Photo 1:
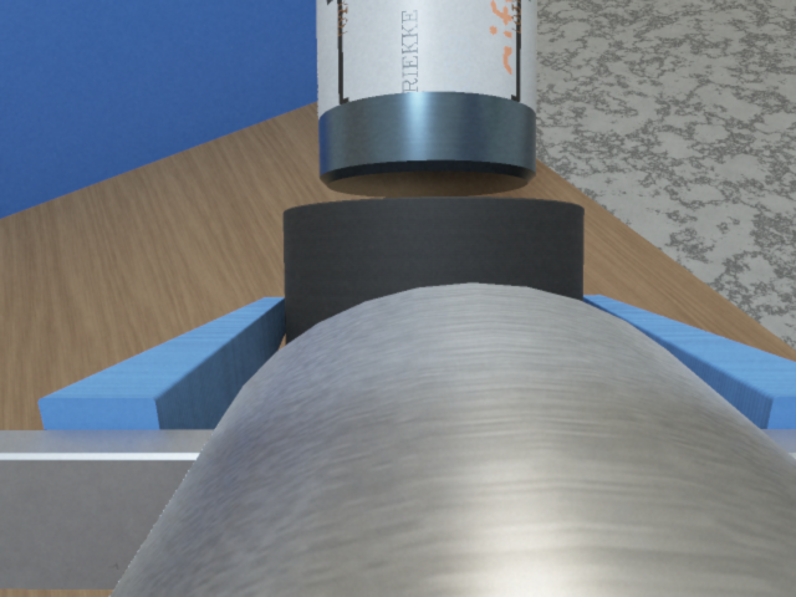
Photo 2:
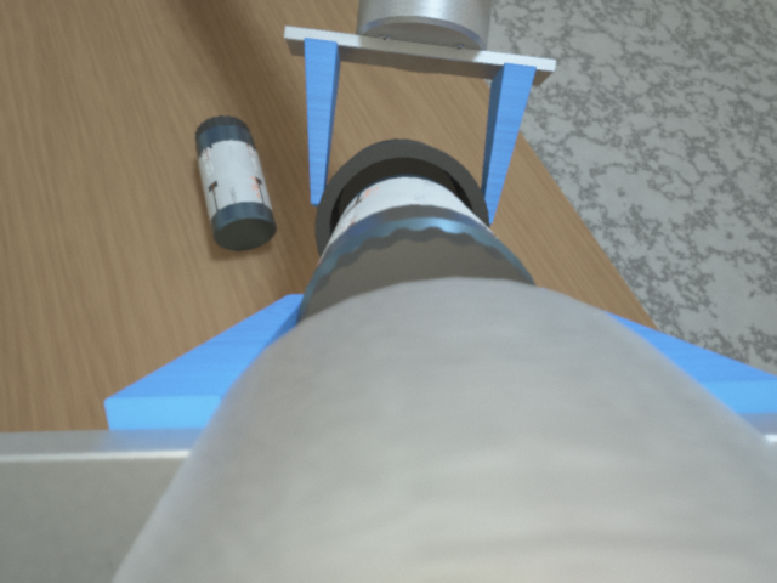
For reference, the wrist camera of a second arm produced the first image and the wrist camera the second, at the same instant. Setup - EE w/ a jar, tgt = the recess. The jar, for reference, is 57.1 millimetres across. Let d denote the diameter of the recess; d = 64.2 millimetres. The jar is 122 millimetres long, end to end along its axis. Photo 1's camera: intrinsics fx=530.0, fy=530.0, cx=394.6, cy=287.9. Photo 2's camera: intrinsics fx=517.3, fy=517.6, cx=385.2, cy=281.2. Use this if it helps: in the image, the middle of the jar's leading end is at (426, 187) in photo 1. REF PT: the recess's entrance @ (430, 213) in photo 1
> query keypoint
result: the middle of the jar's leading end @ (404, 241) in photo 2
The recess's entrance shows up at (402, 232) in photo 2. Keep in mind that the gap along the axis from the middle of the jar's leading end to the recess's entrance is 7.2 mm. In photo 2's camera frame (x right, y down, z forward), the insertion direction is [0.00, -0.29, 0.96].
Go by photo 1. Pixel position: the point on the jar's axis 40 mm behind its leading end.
(425, 34)
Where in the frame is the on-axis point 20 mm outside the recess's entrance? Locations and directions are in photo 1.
(430, 136)
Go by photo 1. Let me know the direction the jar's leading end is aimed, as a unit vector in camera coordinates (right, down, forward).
[0.01, 1.00, 0.06]
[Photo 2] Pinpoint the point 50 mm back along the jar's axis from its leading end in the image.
(409, 273)
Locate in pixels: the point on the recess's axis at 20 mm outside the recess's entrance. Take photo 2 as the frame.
(403, 241)
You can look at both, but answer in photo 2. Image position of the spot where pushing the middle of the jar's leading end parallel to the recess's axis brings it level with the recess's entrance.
(403, 238)
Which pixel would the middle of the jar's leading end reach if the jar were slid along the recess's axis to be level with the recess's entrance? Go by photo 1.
(426, 213)
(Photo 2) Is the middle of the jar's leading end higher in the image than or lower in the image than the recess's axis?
lower
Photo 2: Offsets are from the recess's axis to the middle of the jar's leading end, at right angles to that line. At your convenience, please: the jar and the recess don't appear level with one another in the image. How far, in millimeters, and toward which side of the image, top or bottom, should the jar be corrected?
Toward the top, 2.7 mm
